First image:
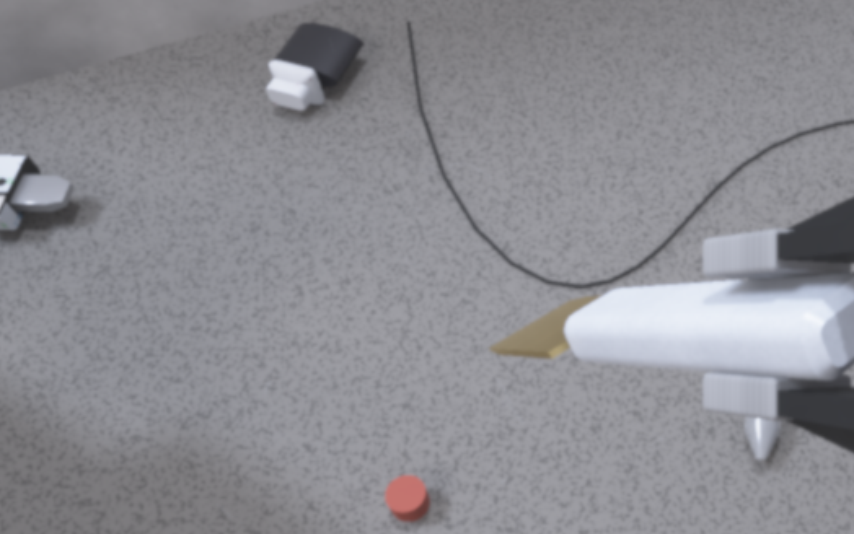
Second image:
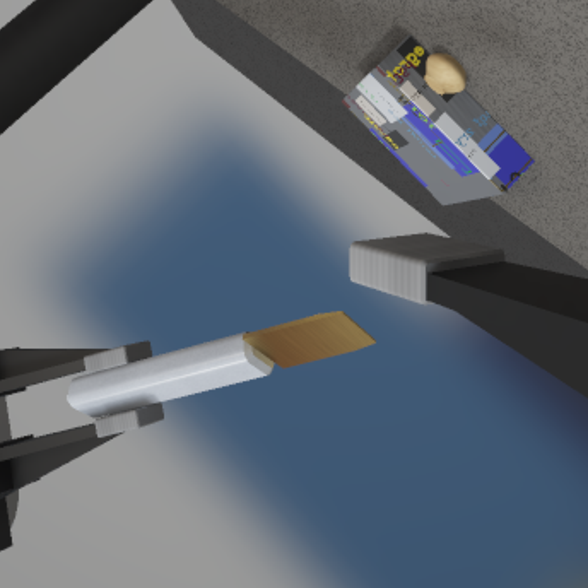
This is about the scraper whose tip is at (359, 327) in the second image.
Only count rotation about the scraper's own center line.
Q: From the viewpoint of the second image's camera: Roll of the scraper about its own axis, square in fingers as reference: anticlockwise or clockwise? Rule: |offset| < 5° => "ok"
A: Clockwise
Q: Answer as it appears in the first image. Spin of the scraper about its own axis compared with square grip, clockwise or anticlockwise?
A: Anticlockwise
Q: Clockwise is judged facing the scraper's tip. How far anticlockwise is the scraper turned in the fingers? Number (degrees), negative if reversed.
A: -28.7
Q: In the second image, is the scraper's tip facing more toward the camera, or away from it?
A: Toward
